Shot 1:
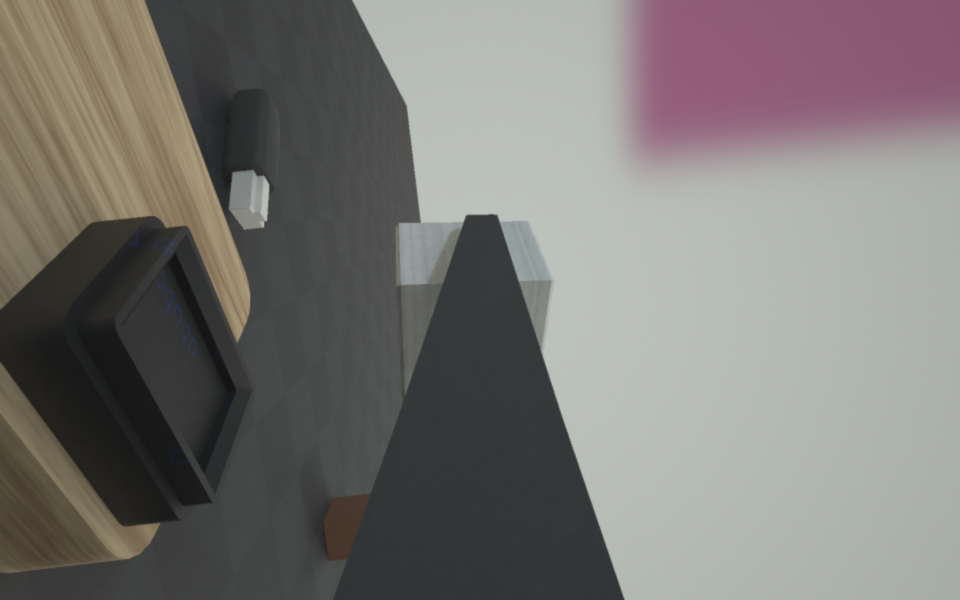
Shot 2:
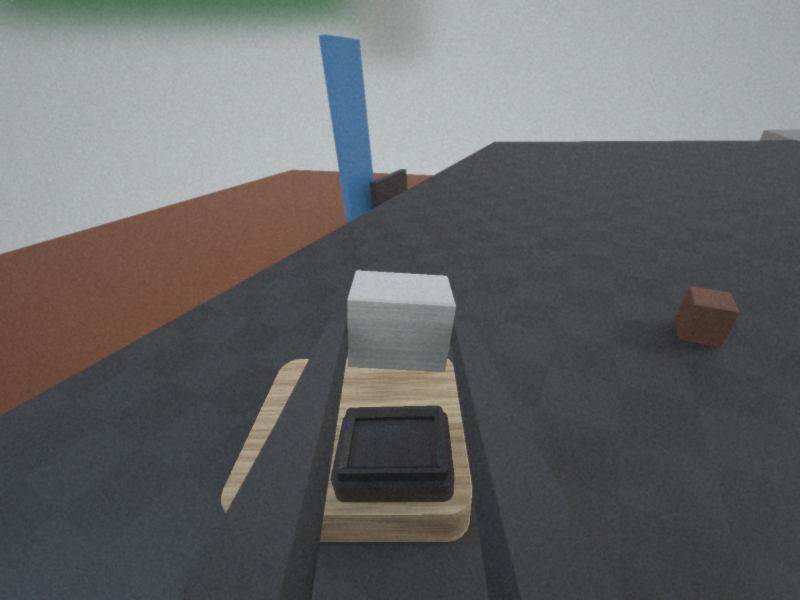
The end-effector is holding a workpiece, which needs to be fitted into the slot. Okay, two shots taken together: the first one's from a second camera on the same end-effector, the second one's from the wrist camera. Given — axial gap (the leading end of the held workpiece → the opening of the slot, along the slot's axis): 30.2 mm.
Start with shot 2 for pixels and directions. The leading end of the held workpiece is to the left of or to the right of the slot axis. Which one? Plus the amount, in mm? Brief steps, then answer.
Leading end at (397, 351), slot at (392, 436)
Gap along the axis ≈ 30.2 mm
Pushed straight in, it lands at (402, 414)
Its miss has a component of 12.2 px to the right
Scale that way ≈ 2.77 px/mm
Offset = 12.2 / 2.77 = 4.4 mm
Final answer: 4.4 mm right
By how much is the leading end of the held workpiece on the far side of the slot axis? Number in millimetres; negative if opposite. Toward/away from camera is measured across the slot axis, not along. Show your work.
Shot 2: leading end at (397, 351), slot at (392, 436)
Shot 1: leading end at (398, 323), slot at (200, 363)
Let g be the gap along the axis, d the offset away from shot 2's camera, and s the offset to the right in shot 2
s ≈ 4.4 mm
In shot 2 it looks 25.2 mm out along the axis: 0.6 g + 0.8 d - 0.02 s = 25.2
In shot 1 it looks 31.4 mm out along the axis: 0.9 g + 0.3 d + 0.3 s = 31.4
Solving: g = 30.5 mm, d = 8.7 mm
Final answer: 8.7
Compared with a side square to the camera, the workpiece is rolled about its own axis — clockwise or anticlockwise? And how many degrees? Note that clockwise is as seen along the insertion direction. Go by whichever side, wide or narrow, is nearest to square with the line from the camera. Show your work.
Across its leading end, its midline runs from (354, 349) to (439, 354)
Square to the camera, that would run from (354, 348) to (439, 355)
So it's rolled about 2° anticlockwise
Final answer: 2° anticlockwise
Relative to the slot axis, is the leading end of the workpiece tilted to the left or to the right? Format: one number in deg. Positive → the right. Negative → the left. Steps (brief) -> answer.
Leading end at (397, 351)
20 mm back along its center line: (401, 297)
If it were straight, that would be at (392, 299)
The difference has a component of 8.9 px to the right
At about 3.37 px/mm, that's 8.9 / 3.37 = 2.6 mm
Its back end leans asin(2.6 / 20) = 7° that way, so its leading end points to the left
Final answer: -7
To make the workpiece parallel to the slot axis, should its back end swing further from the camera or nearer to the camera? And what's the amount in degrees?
2° nearer
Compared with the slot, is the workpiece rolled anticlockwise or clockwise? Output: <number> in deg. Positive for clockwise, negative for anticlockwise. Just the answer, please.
-1
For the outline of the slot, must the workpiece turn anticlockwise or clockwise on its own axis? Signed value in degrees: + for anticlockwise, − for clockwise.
-1
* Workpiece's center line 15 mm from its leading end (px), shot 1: (483, 319)
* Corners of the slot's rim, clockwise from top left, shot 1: (187, 250), (246, 389), (214, 476), (134, 327)
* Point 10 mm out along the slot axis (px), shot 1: (264, 356)
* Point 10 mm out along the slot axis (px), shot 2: (390, 417)
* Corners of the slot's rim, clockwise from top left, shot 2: (354, 414), (433, 412), (437, 462), (345, 463)
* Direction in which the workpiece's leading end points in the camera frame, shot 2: [-0.06, 0.88, 0.48]
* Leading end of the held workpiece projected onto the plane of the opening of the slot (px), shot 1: (225, 342)
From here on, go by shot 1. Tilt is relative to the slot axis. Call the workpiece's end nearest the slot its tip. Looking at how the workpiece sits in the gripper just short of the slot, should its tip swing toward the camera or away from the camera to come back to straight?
Its tip should swing 7° away from the camera.
